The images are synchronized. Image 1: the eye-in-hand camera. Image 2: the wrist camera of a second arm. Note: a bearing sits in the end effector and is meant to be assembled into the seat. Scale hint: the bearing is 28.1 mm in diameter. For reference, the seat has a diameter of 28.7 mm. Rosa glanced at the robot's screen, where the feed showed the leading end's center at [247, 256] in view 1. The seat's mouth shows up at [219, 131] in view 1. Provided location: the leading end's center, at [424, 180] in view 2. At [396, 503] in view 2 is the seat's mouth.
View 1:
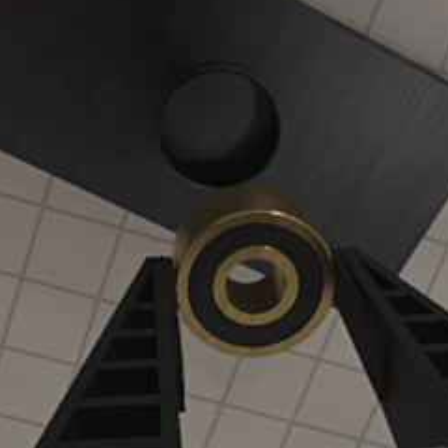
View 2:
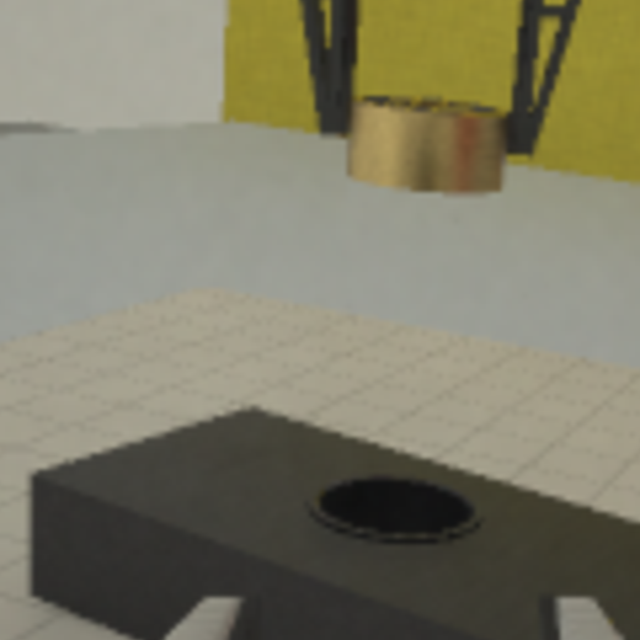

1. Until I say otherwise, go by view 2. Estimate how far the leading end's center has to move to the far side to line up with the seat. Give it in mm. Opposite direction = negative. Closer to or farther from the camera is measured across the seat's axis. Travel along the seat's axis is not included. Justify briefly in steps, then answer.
View 2: leading end at [424, 180], seat at [396, 503]
View 1: leading end at [247, 256], seat at [219, 131]
Let g be the gap along the axis, d the offset away from view 2's camera, and s the offset to the right in view 2
s ≈ 0.4 mm
In view 2 it looks 57.8 mm out along the axis: 0.93 g + 0.36 d = 57.8
In view 1 it looks 23.7 mm out along the axis: 0.28 g + 0.94 d - 0.2 s = 23.7
Solving: g = 59.2 mm, d = 7.7 mm
Answer: -7.7
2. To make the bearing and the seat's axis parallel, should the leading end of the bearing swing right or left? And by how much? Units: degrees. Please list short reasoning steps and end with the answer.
Leading end at [424, 180]
10 mm back along its center line: [429, 123]
If it were straight, that would be at [429, 123]
The difference has a component of 0.0 px left
At about 5.68 px/mm, that's 0.0 / 5.68 = 0.0 mm
Its tail end leans asin(0.0 / 10) = 0° that way
Answer: 0 degrees
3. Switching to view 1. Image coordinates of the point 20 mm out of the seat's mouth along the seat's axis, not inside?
[227, 155]
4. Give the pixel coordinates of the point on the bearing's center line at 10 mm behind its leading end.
[253, 278]
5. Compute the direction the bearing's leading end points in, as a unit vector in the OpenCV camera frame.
[-0.04, -0.36, 0.93]
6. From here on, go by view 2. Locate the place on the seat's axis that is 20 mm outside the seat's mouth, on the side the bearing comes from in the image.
[404, 401]
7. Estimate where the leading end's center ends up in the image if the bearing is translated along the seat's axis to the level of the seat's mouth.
[399, 489]
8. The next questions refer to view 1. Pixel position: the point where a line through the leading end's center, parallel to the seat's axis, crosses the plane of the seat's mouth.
[220, 161]
